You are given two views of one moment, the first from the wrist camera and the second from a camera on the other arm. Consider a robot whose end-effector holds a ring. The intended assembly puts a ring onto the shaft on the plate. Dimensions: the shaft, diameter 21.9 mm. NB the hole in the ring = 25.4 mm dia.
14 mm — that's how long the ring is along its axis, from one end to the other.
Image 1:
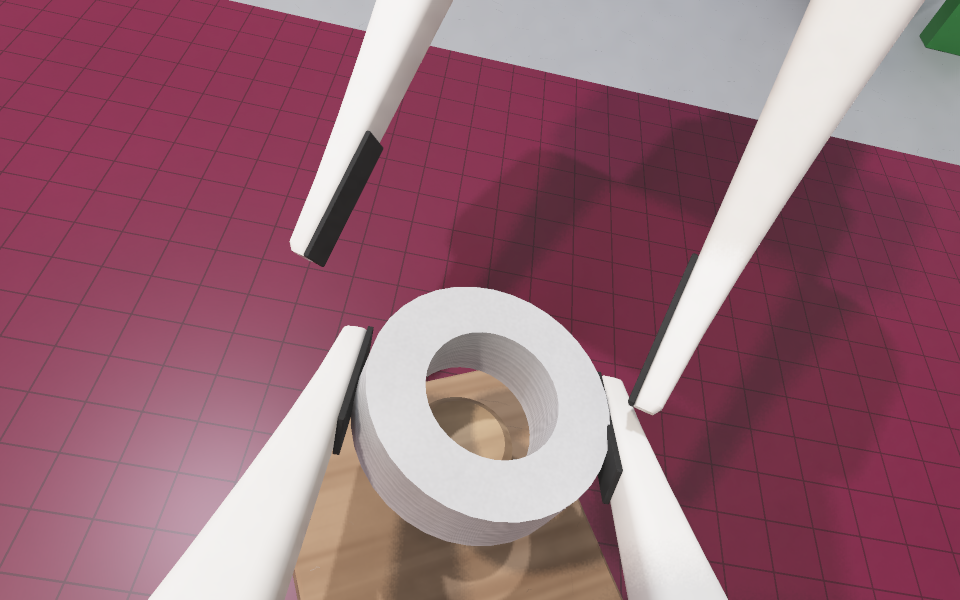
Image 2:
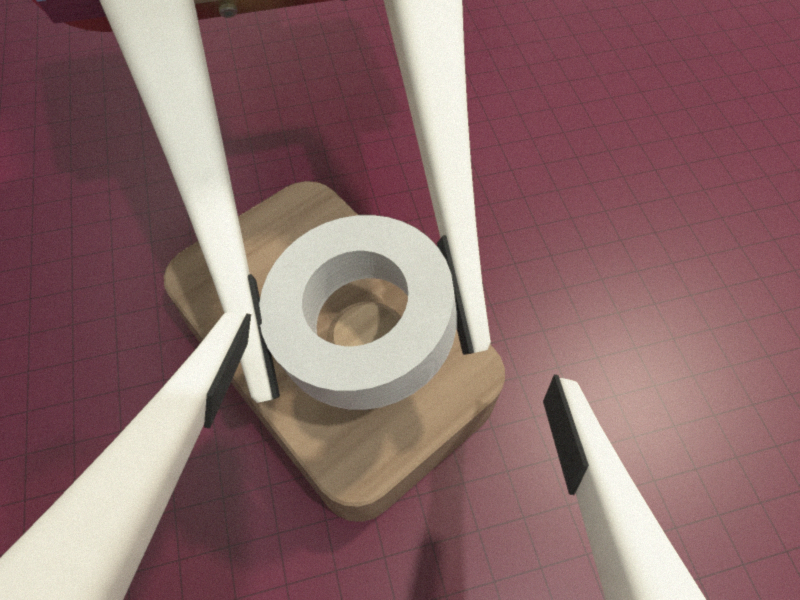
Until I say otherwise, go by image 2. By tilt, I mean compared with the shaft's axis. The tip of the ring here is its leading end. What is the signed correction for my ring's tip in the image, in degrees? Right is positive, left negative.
-9°
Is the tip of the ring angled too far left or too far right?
Too far right
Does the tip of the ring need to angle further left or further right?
Further left
